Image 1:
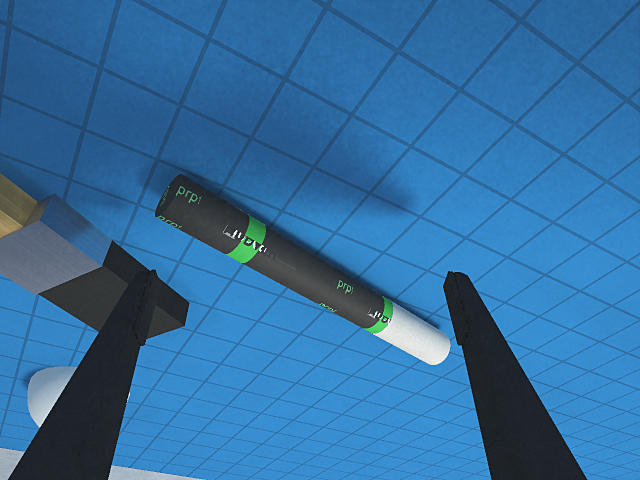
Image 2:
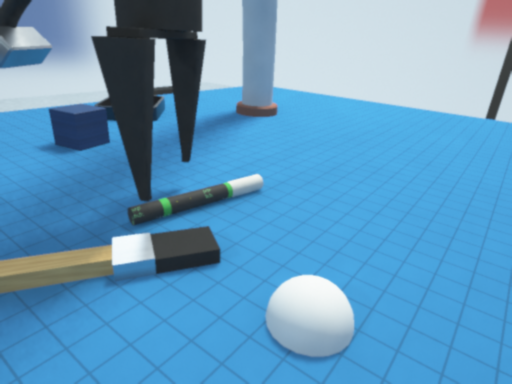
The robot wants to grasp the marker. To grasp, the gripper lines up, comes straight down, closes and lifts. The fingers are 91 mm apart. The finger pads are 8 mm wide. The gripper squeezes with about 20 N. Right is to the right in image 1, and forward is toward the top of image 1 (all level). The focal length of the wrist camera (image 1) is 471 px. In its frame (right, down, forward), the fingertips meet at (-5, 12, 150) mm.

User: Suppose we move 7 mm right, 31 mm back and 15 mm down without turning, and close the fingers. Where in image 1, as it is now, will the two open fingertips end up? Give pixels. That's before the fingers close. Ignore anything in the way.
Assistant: (205, 297) and (440, 298)

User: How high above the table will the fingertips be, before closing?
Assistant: 13 mm

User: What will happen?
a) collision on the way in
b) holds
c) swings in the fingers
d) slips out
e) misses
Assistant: d
